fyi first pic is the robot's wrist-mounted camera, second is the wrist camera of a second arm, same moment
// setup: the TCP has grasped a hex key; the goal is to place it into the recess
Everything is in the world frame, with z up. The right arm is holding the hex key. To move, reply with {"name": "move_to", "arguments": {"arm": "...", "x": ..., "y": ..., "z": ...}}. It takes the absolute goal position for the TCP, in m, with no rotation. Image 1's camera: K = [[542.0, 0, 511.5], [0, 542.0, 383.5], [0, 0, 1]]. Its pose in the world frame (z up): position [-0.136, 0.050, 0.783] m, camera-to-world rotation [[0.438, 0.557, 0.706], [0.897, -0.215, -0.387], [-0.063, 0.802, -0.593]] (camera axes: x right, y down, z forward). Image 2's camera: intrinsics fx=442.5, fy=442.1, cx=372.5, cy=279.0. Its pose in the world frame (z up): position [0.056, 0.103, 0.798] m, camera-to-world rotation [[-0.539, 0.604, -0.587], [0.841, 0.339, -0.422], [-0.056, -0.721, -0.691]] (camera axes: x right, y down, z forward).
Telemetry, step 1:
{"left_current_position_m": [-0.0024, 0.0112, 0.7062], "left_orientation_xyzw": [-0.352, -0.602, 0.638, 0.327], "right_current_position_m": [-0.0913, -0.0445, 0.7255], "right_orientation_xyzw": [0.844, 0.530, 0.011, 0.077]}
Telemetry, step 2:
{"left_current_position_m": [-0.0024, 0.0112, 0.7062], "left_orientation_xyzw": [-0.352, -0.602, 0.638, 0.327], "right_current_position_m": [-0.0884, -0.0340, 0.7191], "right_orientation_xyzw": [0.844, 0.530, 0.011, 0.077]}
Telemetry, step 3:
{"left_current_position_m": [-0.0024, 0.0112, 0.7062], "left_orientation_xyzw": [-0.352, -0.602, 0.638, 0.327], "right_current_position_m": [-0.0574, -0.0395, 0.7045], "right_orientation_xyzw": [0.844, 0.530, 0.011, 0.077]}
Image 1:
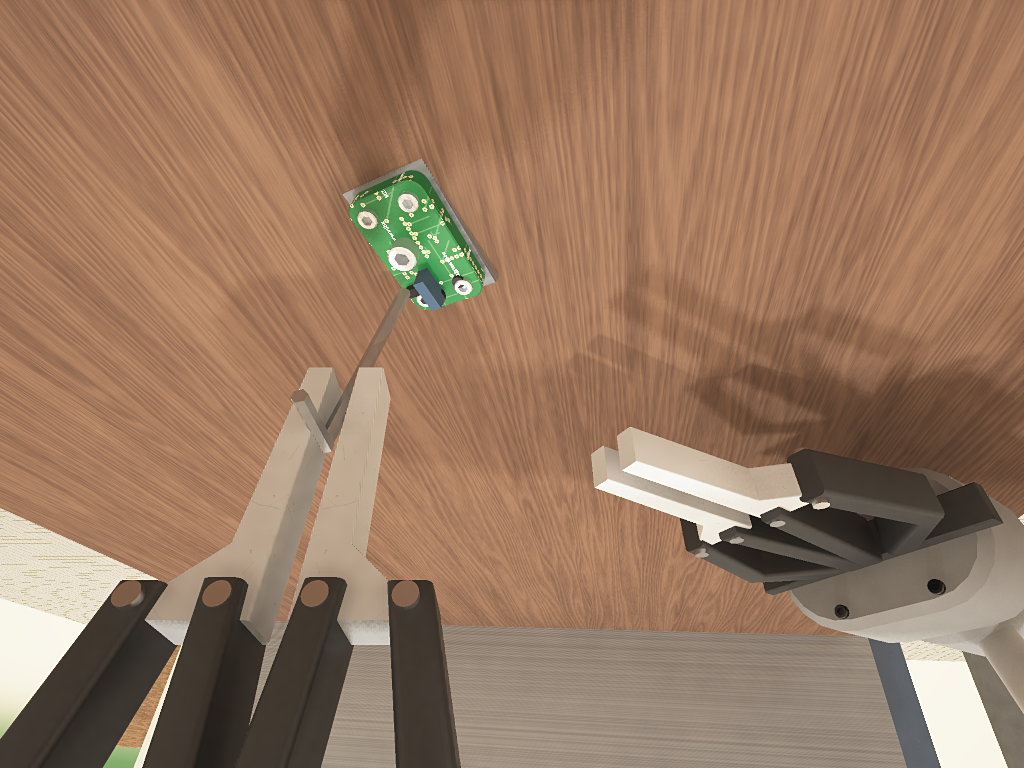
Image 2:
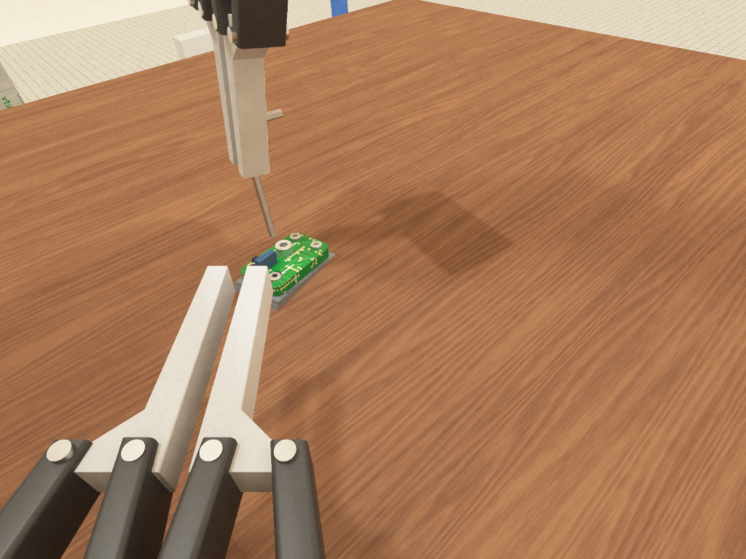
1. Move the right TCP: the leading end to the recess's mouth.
{"name": "move_to", "arguments": {"arm": "right", "x": -0.0621, "y": -0.0393, "z": 0.6961}}
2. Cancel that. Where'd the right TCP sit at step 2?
[-0.0884, -0.0340, 0.7191]
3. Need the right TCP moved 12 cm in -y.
{"name": "move_to", "arguments": {"arm": "right", "x": -0.0574, "y": -0.1595, "z": 0.7045}}
